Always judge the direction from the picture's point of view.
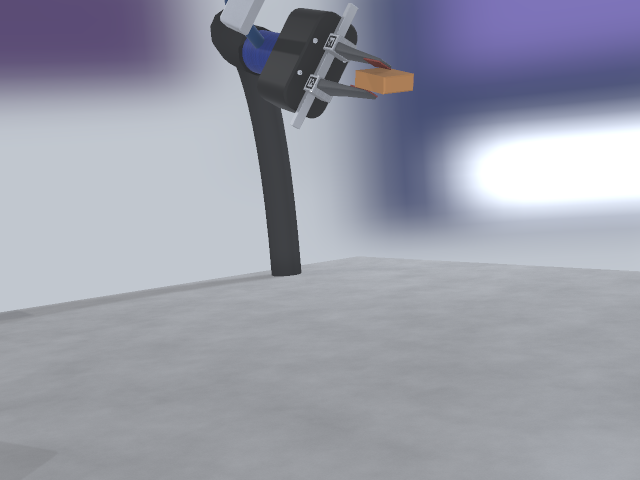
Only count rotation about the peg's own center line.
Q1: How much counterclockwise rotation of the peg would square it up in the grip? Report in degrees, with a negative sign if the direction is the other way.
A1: -31
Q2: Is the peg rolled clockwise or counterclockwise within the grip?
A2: counterclockwise
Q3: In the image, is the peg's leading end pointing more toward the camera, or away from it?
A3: toward
